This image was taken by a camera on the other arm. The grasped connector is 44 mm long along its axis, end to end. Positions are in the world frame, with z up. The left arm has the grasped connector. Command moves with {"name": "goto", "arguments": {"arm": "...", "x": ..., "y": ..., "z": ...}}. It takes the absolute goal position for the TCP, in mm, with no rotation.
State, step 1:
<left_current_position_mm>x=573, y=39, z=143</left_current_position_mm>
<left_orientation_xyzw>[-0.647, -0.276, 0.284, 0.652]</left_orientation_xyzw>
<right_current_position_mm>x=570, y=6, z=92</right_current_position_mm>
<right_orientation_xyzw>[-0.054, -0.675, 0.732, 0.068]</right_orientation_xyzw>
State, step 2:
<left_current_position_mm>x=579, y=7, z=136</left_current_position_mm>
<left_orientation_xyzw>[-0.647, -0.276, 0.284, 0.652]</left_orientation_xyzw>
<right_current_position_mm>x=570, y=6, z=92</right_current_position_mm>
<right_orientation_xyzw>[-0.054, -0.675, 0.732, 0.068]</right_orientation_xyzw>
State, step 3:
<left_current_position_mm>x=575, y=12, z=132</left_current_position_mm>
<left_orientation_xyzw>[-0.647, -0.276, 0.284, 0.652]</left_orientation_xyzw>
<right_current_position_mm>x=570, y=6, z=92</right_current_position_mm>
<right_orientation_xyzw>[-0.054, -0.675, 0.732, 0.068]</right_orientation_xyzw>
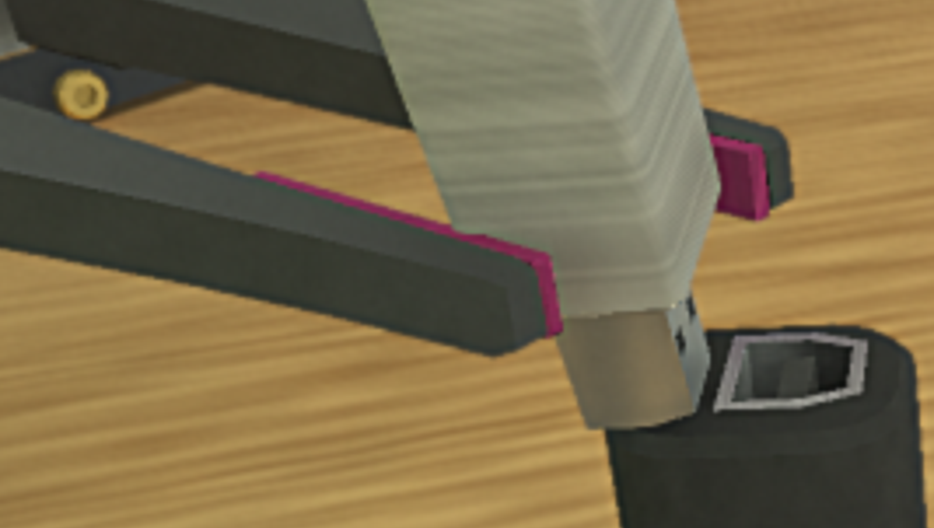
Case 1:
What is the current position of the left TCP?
x=575, y=12, z=132
